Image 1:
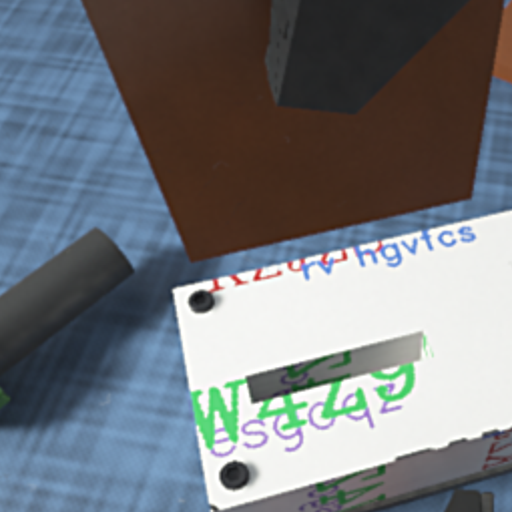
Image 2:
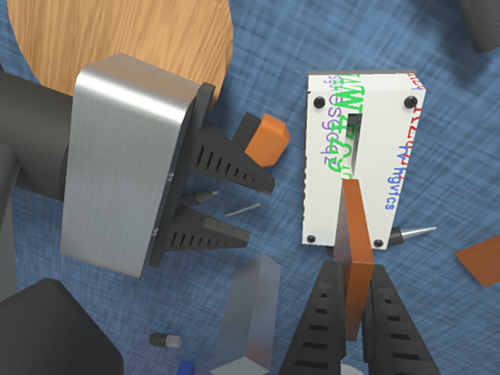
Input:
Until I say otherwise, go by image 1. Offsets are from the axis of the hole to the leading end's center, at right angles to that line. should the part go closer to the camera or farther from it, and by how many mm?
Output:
farther from the camera, 7 mm
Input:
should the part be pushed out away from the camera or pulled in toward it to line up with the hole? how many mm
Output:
pushed out away from the camera, 7 mm
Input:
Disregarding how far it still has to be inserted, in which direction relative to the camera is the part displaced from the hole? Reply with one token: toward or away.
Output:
toward
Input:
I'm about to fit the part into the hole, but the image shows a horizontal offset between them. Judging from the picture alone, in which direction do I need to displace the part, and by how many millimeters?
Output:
Left, 1 mm.
